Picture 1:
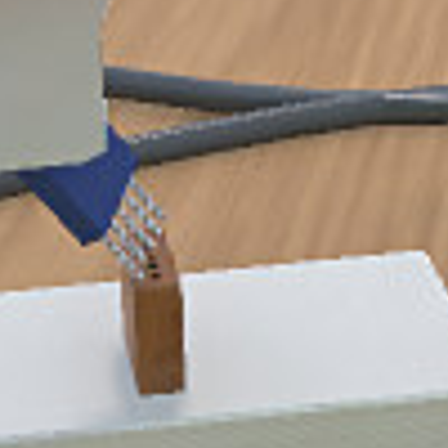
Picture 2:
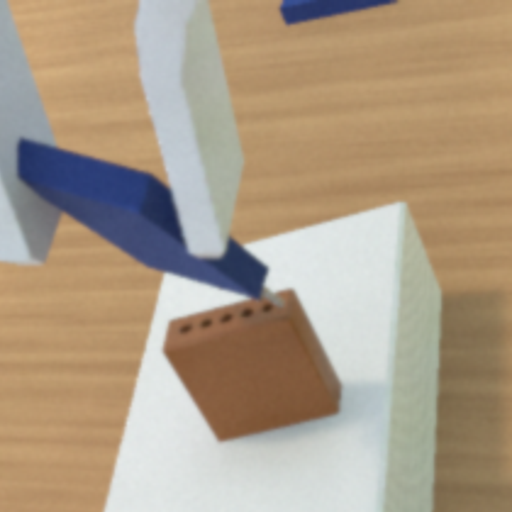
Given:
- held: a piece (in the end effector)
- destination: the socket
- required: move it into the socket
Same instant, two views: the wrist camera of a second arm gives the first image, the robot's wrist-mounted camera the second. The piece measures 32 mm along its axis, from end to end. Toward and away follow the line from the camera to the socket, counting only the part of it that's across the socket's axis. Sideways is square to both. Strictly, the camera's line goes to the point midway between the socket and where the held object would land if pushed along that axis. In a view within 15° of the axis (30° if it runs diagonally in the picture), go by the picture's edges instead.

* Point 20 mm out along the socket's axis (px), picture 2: (137, 159)
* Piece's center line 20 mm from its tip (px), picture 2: (149, 225)
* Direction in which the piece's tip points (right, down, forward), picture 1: [0.63, 0.66, 0.42]
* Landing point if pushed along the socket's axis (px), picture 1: (152, 268)
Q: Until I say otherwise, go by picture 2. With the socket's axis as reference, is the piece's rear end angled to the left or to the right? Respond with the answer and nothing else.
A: Left
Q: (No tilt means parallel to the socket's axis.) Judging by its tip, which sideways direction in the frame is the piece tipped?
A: Right
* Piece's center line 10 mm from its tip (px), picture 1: (99, 188)
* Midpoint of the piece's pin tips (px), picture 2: (240, 291)
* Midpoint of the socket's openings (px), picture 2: (226, 317)
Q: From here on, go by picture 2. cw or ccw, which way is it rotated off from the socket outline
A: cw
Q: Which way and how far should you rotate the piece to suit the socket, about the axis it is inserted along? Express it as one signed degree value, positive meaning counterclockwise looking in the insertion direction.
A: +29°
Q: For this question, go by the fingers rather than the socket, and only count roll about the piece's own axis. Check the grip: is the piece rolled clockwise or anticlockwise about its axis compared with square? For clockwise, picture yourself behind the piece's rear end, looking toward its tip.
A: Clockwise
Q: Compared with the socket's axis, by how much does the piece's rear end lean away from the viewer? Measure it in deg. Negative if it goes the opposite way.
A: -32
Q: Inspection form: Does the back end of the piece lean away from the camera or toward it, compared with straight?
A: The back end leans 32° toward the camera.
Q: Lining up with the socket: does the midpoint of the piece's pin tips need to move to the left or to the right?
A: Left
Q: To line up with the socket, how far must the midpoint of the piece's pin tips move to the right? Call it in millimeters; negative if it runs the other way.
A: -3
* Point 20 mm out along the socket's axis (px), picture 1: (141, 101)
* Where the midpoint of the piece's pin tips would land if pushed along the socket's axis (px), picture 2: (251, 310)
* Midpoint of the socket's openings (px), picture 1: (149, 256)
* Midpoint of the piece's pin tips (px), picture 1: (151, 247)
